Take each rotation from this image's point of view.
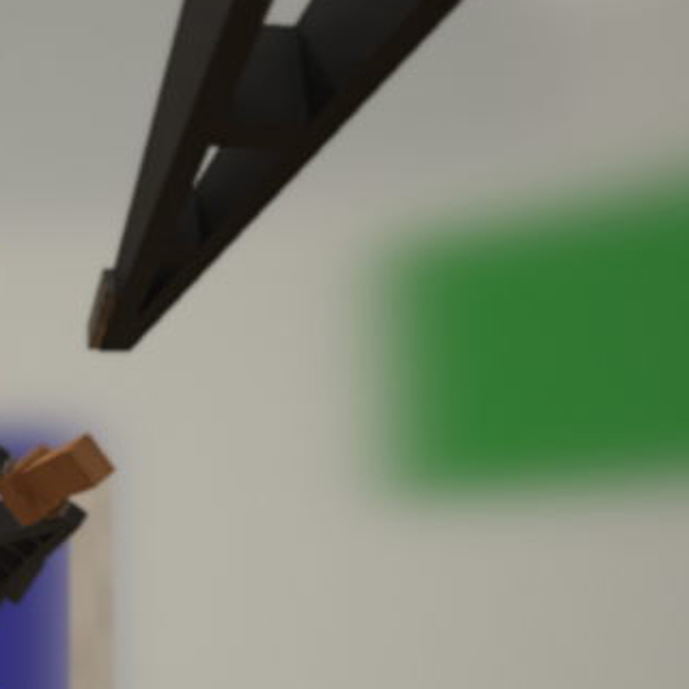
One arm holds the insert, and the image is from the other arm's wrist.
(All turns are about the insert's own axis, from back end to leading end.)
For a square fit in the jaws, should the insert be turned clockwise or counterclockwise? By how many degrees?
counterclockwise, 16°
